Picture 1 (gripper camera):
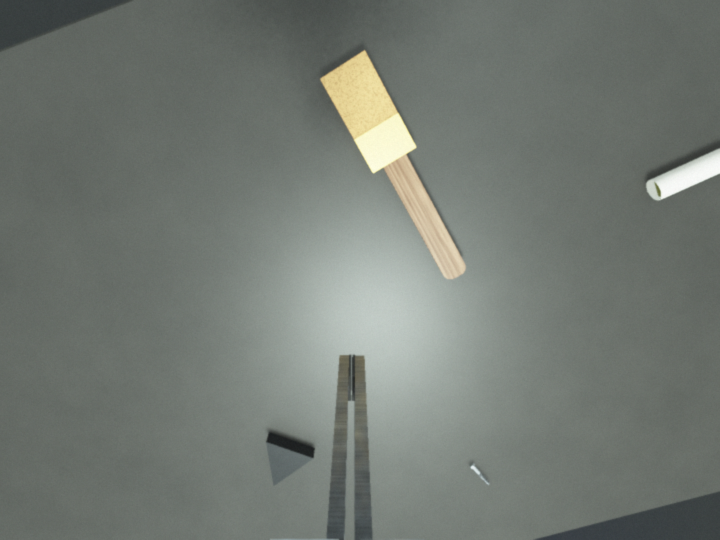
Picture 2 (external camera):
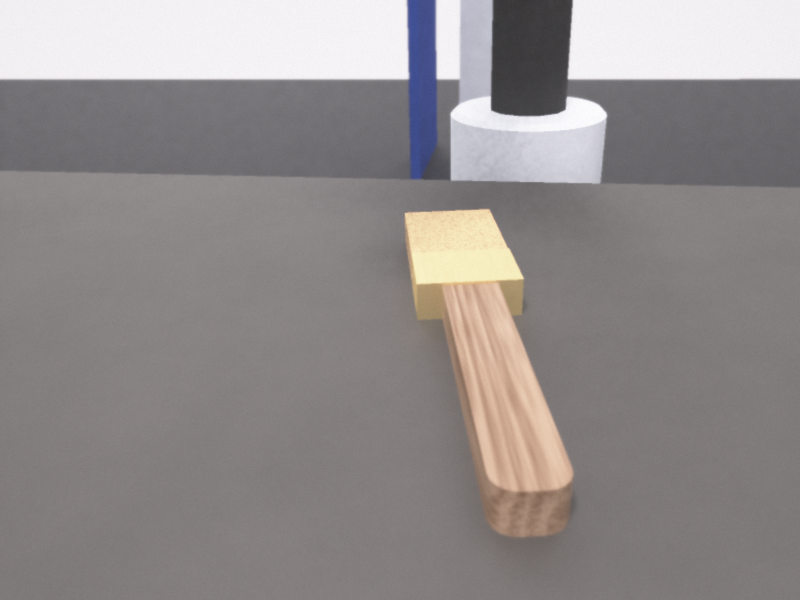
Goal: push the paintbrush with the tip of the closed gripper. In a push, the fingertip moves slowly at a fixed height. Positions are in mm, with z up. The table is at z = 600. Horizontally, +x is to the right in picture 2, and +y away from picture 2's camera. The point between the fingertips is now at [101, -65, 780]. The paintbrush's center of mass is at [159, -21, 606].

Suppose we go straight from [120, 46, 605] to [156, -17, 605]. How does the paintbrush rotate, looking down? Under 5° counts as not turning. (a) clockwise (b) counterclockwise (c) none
a
